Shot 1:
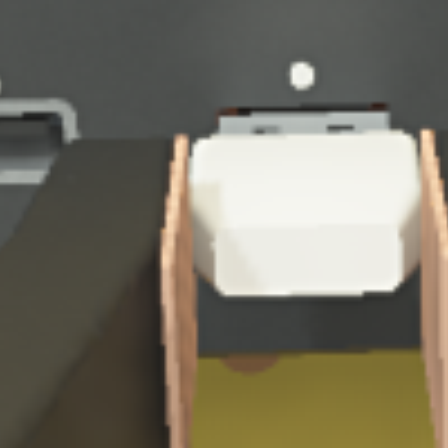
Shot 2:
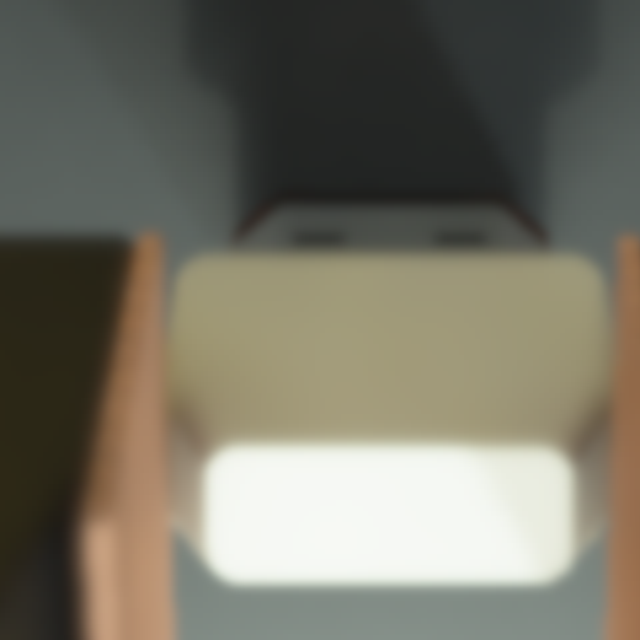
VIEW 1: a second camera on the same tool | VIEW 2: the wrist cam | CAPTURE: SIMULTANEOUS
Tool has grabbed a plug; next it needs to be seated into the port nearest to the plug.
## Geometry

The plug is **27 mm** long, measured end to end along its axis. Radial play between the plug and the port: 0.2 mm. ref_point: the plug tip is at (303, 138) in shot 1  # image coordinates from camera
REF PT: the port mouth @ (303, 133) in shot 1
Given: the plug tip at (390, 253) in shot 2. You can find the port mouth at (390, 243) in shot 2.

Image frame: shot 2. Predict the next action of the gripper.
It's lined up and straight, so guide it straight in.
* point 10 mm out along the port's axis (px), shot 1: (305, 173)
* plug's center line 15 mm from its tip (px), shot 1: (305, 201)
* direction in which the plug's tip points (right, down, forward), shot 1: [-0.01, -0.29, 0.96]
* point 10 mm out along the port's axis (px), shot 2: (388, 328)
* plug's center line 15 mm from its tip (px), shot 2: (389, 386)
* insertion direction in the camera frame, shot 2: [0.00, -0.41, 0.91]
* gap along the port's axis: 1.2 mm
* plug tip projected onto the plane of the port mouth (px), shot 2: (390, 243)
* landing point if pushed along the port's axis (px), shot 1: (303, 133)
